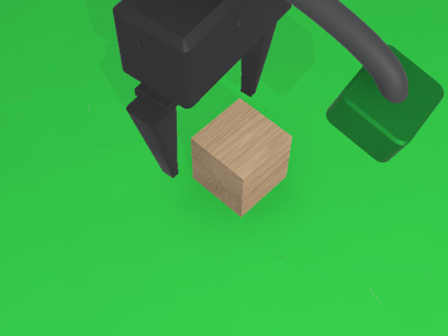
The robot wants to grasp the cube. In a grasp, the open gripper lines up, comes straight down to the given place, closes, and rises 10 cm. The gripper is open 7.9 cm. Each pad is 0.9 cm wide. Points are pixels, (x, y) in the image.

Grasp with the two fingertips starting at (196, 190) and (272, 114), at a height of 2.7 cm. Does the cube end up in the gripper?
Yes
